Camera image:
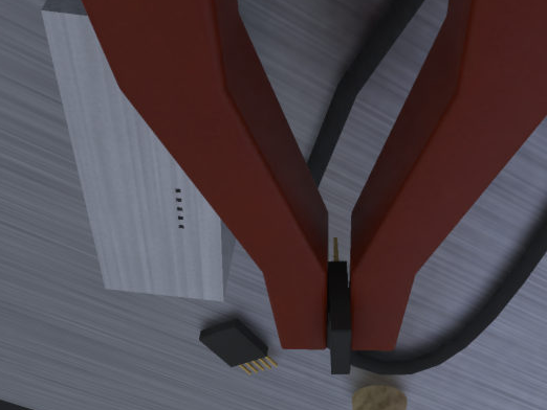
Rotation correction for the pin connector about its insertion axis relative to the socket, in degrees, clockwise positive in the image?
+5

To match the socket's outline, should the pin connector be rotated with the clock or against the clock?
with

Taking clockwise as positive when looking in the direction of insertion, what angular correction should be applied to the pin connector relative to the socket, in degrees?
5°

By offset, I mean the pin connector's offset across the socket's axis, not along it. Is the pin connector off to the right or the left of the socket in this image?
The right

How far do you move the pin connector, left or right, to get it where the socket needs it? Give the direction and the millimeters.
32.3 mm left

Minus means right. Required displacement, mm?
32.3 mm

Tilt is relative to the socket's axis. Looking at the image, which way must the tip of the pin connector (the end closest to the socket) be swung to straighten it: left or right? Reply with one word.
right

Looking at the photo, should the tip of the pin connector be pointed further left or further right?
It should be pointed further right.
